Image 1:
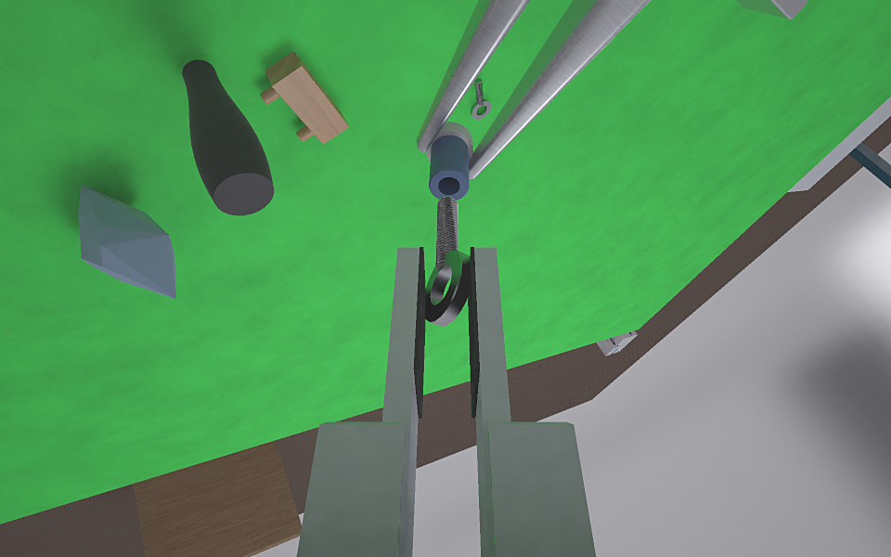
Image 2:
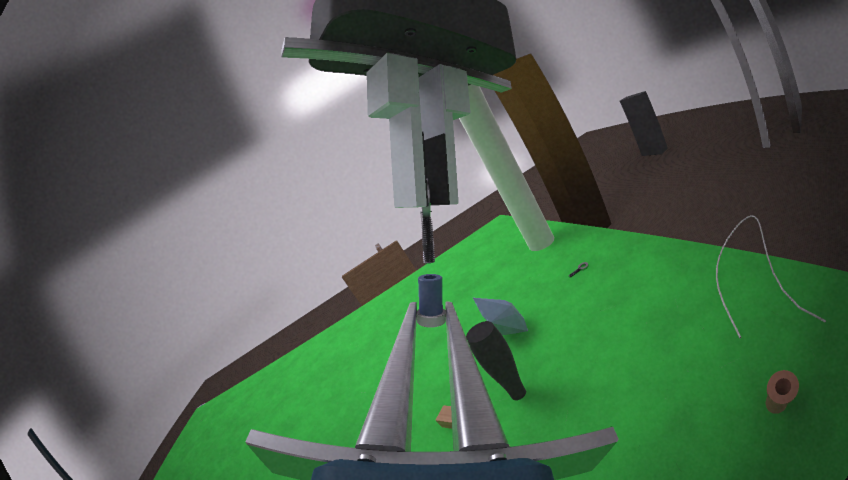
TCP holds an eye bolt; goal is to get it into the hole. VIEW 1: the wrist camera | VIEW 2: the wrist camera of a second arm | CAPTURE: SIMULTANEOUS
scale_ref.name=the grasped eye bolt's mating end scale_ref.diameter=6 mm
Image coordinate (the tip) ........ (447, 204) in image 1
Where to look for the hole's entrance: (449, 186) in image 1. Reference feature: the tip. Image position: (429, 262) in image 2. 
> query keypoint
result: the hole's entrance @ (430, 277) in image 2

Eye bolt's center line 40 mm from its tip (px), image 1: (446, 316)
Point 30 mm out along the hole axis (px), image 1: (447, 256)
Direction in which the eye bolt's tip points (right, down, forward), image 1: [0.00, -0.75, 0.66]
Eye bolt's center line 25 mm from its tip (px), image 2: (426, 211)
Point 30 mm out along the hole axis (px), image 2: (428, 216)
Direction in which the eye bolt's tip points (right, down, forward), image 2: [0.06, 0.99, 0.12]
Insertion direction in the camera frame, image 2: [0.03, 0.99, 0.16]
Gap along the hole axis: 7.3 mm
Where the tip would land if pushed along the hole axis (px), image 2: (429, 276)
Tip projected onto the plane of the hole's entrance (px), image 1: (447, 188)
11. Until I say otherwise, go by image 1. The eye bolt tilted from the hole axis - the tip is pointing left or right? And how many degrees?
Left, 1°
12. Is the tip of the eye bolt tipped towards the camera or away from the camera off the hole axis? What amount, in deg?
Towards, 3°
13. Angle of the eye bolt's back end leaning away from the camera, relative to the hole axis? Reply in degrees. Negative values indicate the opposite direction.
+3
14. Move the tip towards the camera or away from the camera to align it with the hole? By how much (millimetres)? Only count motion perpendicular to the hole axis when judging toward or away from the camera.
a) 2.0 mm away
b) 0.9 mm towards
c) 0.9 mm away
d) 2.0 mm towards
b
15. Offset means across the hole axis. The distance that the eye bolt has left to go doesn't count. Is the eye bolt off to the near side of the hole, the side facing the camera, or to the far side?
far
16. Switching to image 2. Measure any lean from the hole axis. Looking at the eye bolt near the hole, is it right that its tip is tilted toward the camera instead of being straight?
Yes
